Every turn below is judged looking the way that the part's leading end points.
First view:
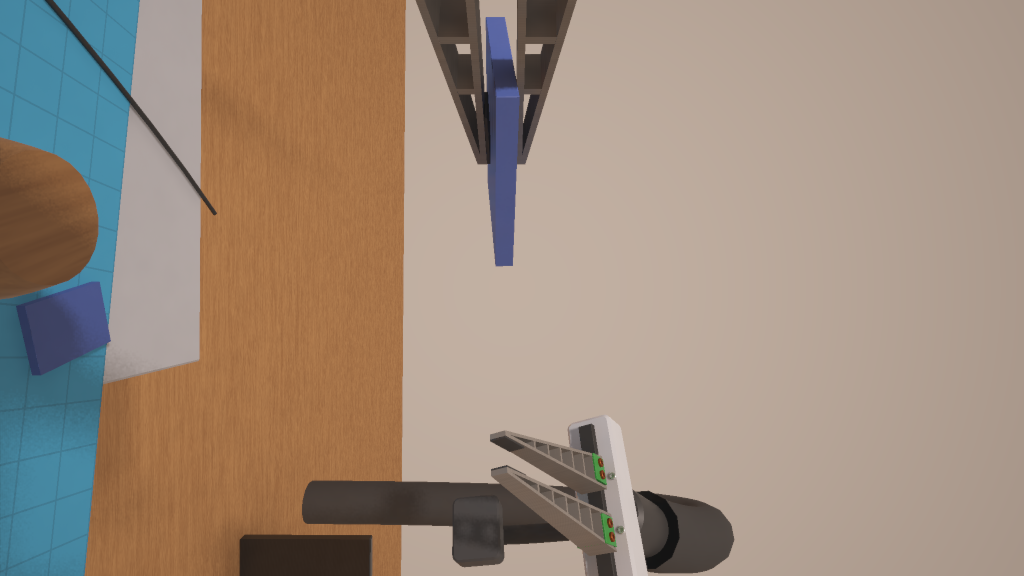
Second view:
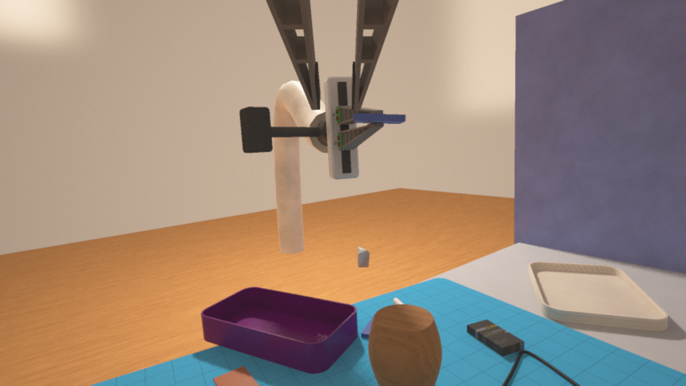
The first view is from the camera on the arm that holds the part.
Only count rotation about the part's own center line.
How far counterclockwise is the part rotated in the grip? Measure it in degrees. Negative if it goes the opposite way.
5
